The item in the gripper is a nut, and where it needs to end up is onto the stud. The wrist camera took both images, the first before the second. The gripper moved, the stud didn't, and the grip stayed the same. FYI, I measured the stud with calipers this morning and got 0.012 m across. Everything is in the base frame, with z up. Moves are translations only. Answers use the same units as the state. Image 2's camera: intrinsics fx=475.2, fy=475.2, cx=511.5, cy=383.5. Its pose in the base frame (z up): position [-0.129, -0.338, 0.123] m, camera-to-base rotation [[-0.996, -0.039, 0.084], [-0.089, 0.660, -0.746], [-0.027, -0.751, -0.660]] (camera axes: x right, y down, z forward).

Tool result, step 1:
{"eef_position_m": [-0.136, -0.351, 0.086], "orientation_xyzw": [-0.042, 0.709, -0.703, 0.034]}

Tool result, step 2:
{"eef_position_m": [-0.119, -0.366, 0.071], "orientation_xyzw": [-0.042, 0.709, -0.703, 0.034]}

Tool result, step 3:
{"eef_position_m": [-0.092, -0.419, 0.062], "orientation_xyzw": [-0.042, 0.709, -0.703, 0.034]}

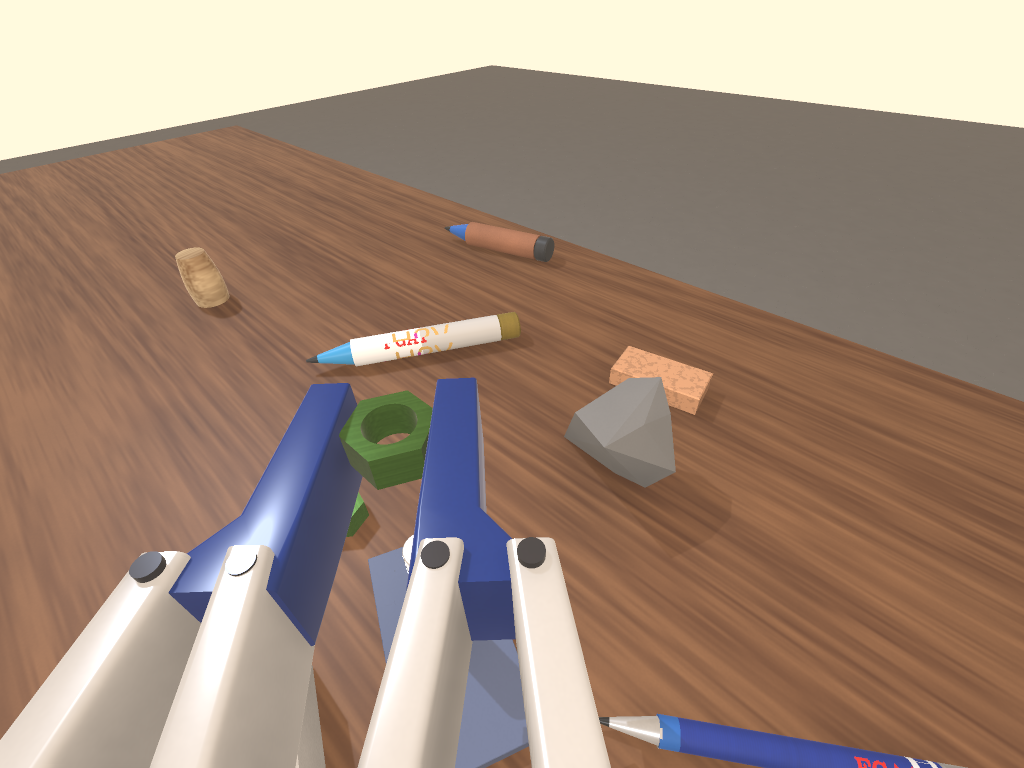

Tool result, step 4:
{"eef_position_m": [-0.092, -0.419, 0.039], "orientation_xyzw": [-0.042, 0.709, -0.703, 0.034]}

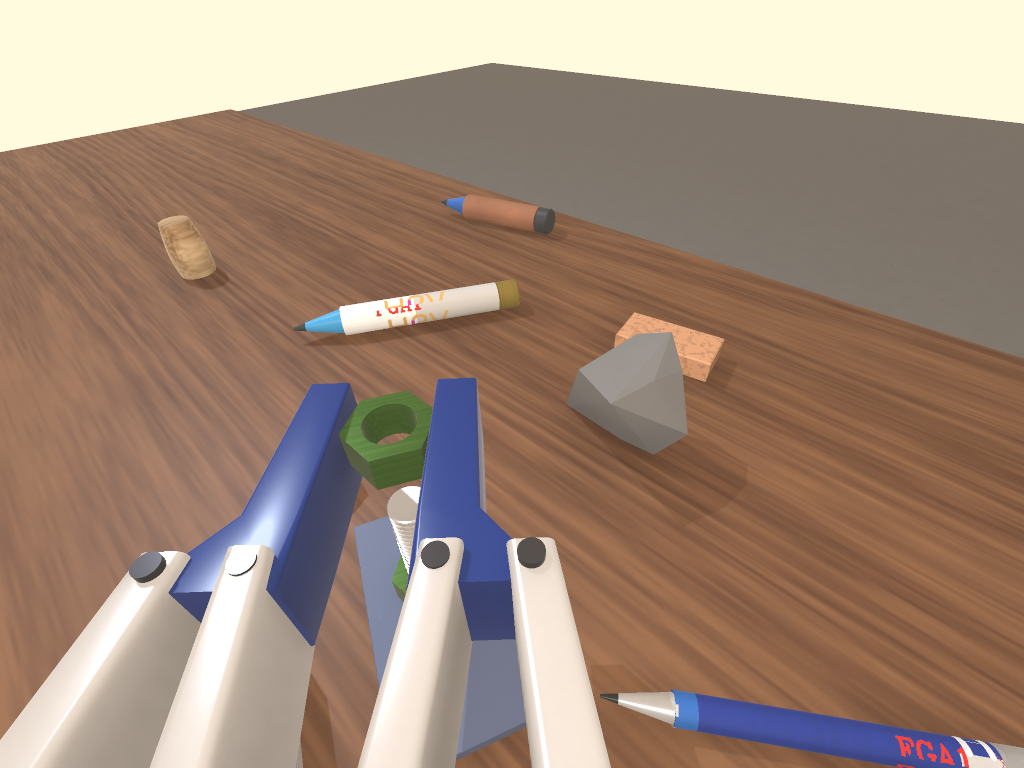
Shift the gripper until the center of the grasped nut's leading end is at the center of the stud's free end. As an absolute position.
[-0.092, -0.417, 0.021]
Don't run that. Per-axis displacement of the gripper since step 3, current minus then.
[0.000, 0.000, -0.023]
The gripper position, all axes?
[-0.092, -0.419, 0.039]
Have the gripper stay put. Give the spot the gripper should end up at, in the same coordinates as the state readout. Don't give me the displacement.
[-0.092, -0.419, 0.039]
